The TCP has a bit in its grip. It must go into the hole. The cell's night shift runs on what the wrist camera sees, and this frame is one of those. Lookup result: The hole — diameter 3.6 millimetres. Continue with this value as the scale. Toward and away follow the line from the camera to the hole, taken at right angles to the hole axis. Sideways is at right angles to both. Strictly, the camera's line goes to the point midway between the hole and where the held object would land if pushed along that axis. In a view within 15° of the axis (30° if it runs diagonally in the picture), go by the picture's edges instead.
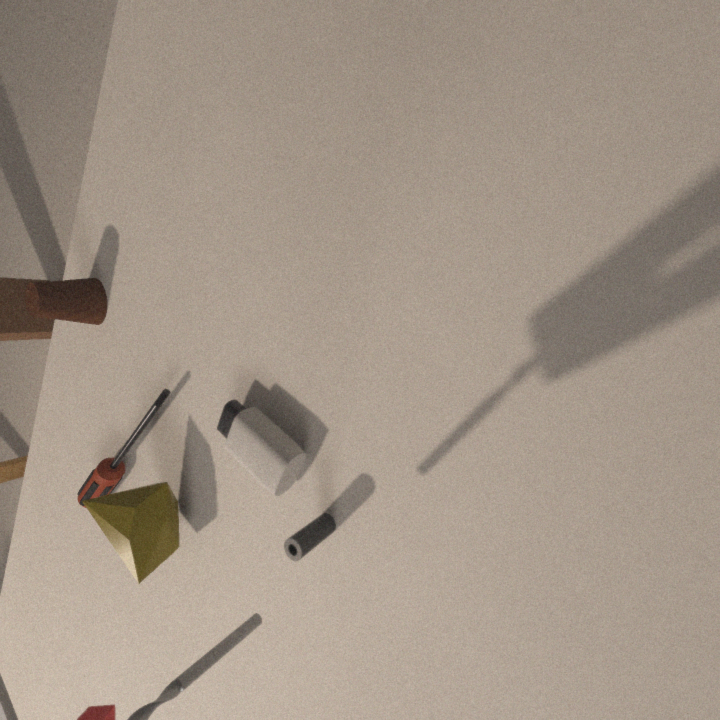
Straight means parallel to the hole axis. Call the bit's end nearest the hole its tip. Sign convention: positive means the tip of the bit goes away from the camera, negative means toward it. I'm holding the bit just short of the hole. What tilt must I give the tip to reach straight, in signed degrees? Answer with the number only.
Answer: 4
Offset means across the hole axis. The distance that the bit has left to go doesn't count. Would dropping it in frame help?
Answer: No
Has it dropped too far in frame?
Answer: Yes
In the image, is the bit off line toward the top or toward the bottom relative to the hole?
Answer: Toward the bottom
